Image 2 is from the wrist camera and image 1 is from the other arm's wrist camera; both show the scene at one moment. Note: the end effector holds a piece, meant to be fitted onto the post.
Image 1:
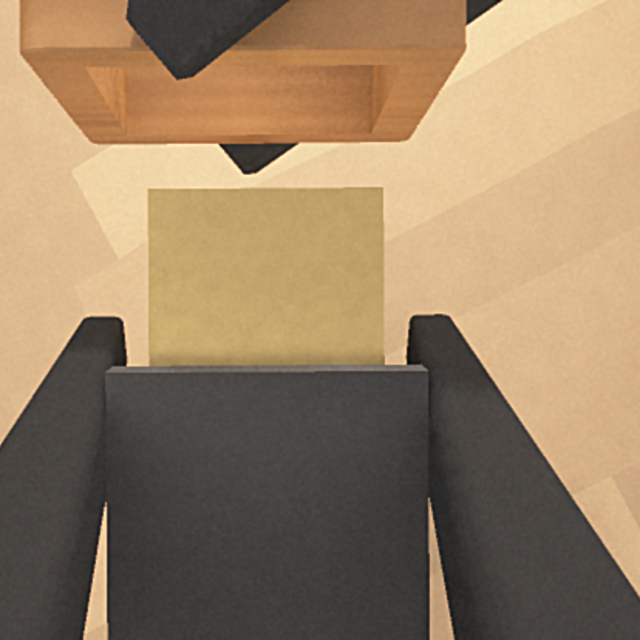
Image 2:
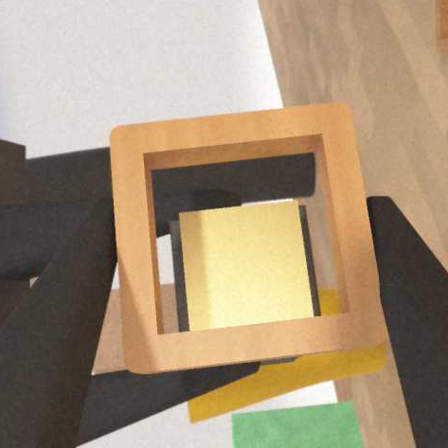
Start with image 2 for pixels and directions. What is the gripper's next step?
It's lined up and straight, so guide it straight on.
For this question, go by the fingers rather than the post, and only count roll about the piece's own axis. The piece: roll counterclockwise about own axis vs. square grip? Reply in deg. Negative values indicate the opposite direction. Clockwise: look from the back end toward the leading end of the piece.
6
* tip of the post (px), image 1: (265, 206)
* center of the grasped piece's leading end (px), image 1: (246, 104)
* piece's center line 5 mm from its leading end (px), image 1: (246, 59)
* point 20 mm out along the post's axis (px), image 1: (264, 22)
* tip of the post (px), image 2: (245, 264)
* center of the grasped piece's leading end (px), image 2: (243, 241)
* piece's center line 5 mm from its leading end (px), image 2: (243, 235)
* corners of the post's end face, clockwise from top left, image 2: (178, 213), (297, 199), (314, 318), (190, 333)
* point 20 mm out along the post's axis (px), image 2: (244, 241)
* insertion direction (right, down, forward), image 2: [0.00, 0.25, 0.97]
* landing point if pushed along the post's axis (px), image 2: (243, 254)
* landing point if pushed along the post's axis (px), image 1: (247, 206)
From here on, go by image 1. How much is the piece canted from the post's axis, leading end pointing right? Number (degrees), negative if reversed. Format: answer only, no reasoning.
0
